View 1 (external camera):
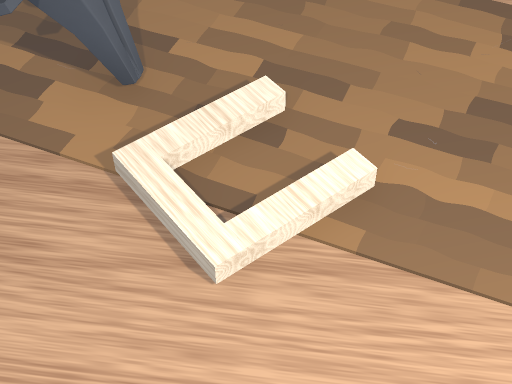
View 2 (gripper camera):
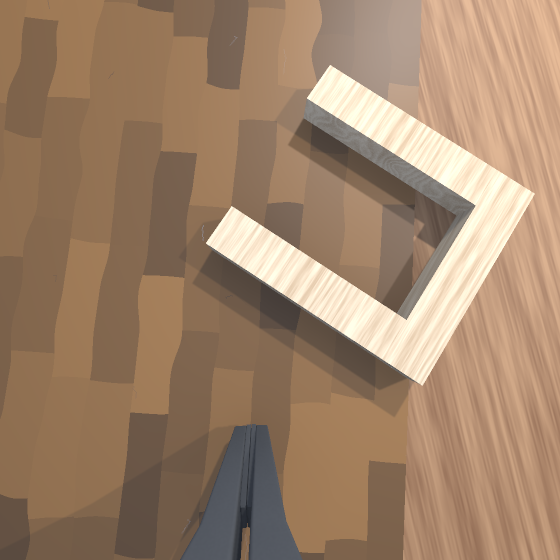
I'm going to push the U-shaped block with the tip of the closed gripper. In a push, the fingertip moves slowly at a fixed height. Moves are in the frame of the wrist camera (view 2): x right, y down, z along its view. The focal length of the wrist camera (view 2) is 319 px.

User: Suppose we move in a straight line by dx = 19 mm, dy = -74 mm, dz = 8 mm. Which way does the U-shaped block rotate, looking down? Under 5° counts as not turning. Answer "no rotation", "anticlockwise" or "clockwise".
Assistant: clockwise

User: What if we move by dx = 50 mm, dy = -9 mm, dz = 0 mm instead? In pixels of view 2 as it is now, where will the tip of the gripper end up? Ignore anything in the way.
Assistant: (375, 411)
